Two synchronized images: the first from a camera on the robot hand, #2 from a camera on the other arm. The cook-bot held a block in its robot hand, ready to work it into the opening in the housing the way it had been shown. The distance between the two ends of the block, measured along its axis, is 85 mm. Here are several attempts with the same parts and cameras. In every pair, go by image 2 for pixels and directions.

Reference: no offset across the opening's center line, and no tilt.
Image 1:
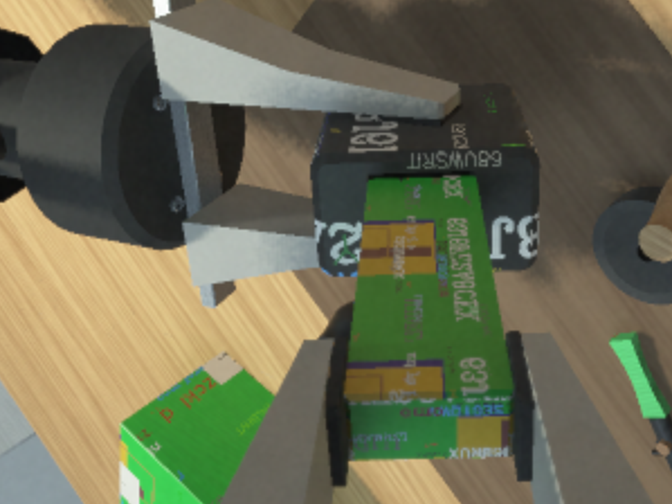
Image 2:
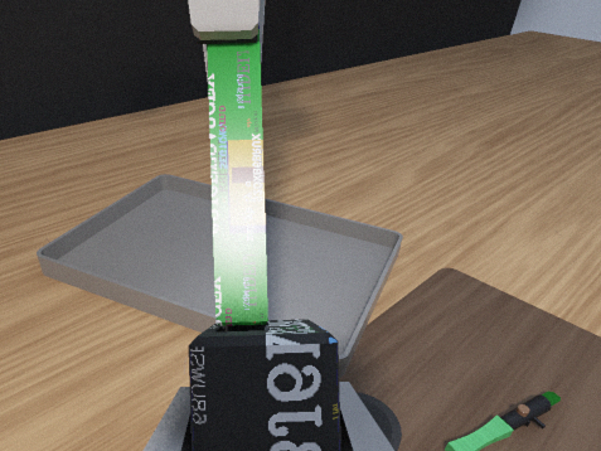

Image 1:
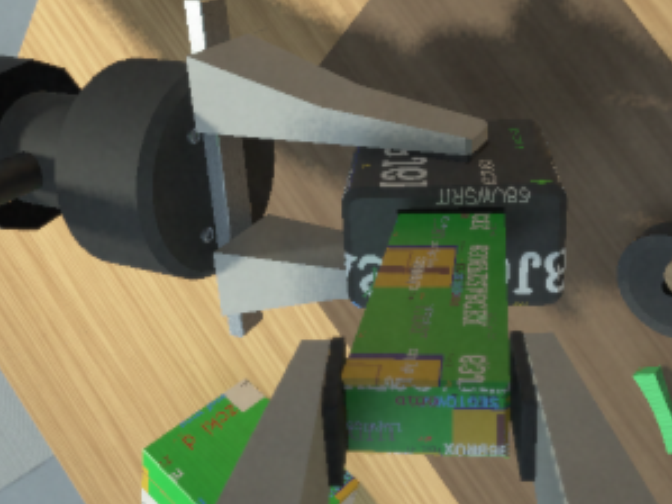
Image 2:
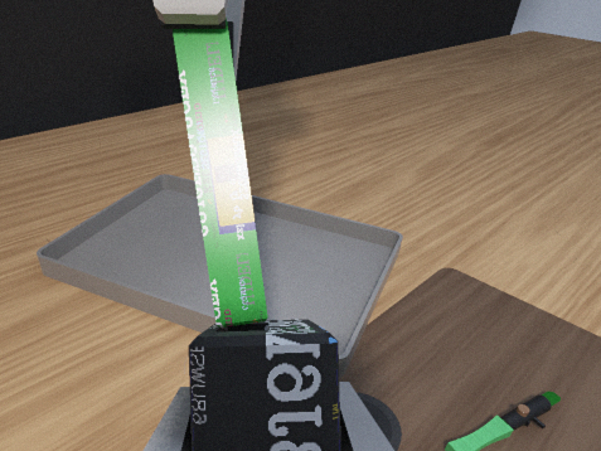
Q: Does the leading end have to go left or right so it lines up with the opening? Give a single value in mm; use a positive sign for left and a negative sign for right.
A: 0.1
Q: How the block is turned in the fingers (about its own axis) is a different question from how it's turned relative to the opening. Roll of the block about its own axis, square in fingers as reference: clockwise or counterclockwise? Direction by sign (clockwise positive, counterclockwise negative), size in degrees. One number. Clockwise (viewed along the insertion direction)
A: 0
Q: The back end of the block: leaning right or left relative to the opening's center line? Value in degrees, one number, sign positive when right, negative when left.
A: -6
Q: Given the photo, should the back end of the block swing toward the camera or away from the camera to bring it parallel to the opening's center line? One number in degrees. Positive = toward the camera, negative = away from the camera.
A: -4
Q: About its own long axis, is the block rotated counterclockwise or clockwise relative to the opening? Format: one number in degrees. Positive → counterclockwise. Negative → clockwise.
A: 0
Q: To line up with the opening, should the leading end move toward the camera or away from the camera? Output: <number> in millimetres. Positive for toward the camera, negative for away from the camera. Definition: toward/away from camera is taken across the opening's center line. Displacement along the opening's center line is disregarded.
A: 0.2
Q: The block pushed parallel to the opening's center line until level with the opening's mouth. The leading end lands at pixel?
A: x=244, y=327

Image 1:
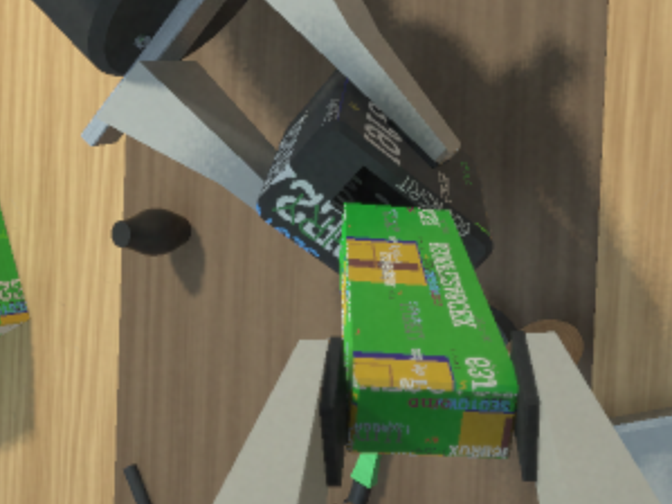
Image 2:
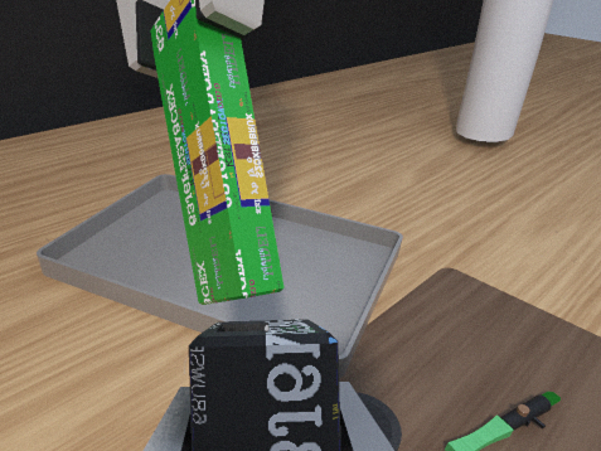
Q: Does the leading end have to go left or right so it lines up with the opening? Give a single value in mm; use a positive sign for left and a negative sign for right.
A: -1.1
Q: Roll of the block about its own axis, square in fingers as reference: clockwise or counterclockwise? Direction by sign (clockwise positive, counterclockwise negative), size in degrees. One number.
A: 9
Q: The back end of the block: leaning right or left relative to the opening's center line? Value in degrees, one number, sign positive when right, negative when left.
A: -8
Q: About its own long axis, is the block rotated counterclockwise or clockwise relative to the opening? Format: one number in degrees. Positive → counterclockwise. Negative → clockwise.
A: 34
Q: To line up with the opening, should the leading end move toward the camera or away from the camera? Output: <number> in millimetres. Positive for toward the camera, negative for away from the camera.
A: 1.9
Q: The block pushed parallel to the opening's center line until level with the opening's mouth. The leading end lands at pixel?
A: x=240, y=326

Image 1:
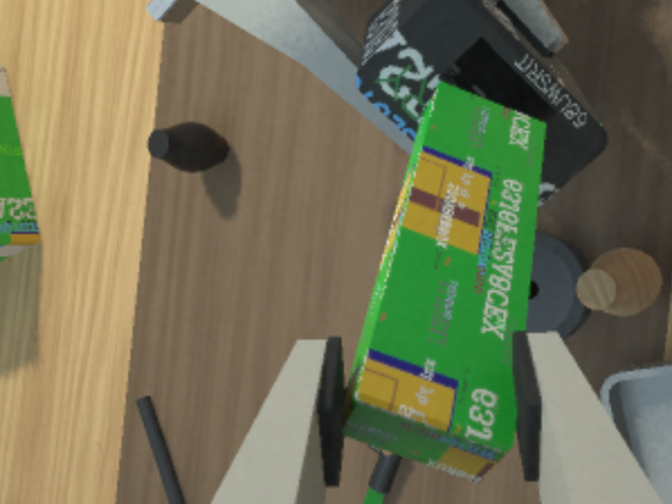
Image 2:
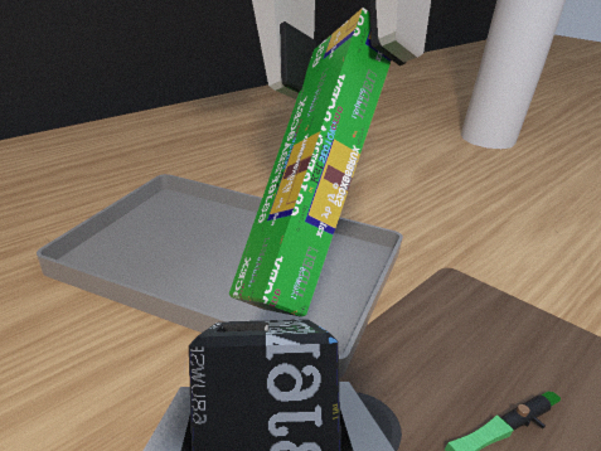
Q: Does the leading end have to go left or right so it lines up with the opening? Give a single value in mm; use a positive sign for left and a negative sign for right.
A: 5.8
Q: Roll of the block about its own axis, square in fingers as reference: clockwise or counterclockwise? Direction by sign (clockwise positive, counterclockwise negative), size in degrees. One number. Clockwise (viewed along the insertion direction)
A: 21
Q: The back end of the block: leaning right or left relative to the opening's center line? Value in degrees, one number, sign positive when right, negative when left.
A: 21
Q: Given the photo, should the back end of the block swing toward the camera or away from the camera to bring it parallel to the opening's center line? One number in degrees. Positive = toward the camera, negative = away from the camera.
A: 6
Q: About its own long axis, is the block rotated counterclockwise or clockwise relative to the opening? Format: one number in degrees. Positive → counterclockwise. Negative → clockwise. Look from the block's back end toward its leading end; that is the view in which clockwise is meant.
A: 24
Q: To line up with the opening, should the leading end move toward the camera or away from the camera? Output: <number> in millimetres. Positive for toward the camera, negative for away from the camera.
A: -0.3
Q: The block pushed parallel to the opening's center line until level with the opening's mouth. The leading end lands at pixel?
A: x=264, y=326

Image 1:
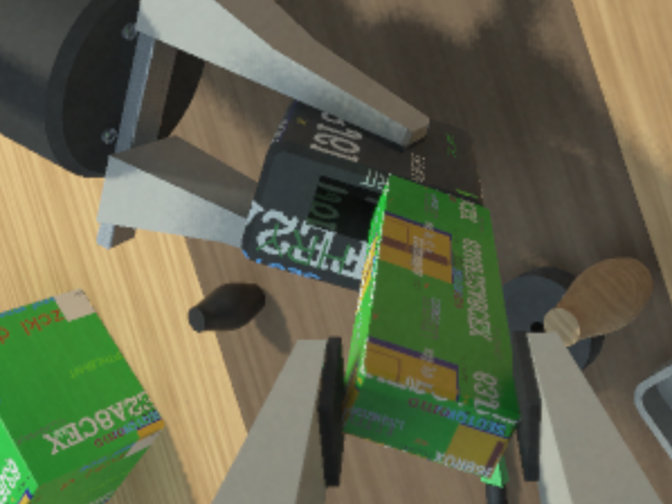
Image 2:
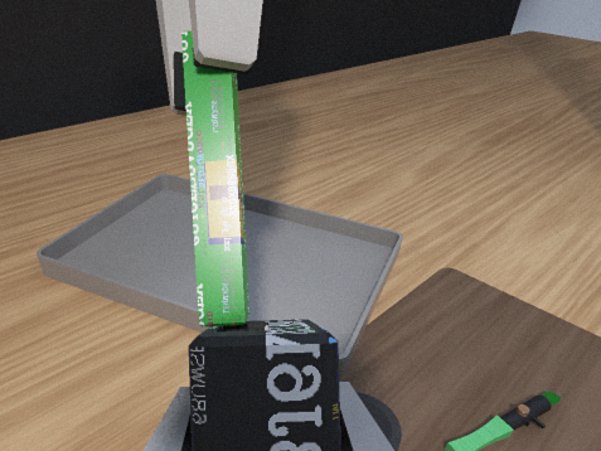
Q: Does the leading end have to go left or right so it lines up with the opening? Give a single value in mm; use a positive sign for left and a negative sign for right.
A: -5.1
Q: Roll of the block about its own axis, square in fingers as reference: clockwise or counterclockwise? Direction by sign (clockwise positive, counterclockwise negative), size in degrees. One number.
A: 22
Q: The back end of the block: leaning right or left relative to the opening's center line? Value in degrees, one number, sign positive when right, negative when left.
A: -1
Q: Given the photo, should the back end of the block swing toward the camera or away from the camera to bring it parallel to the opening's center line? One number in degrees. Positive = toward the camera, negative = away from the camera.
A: -1
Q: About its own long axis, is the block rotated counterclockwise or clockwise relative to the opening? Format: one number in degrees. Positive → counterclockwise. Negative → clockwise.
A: -2
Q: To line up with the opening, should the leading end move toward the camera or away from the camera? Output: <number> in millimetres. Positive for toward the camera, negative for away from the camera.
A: 15.8
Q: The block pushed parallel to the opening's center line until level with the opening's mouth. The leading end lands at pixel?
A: x=227, y=323

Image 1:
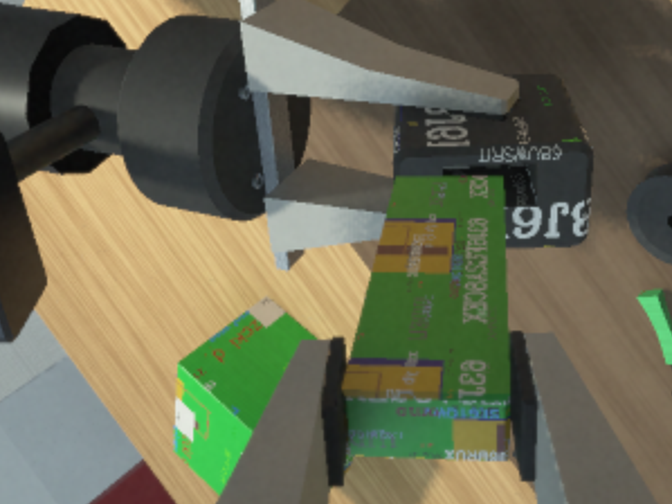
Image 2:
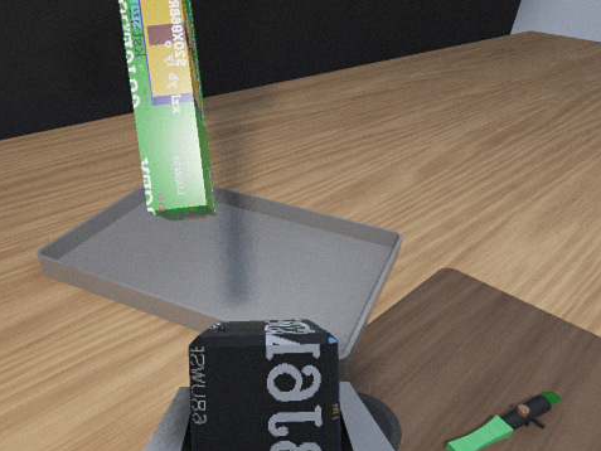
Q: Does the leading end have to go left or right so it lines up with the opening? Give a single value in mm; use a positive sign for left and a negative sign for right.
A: -14.6
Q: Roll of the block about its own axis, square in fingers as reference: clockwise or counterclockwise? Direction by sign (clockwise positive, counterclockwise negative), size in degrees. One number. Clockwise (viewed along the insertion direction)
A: 0
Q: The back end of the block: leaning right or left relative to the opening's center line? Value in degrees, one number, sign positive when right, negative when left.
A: -5
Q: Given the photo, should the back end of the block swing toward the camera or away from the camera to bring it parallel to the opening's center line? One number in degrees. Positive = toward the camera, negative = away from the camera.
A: -5
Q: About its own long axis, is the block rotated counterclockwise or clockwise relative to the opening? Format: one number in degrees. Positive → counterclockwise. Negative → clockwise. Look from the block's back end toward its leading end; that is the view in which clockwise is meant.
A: 0
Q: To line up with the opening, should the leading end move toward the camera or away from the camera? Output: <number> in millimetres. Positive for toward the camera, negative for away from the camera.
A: -11.7
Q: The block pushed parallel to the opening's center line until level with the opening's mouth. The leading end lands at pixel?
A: x=190, y=332
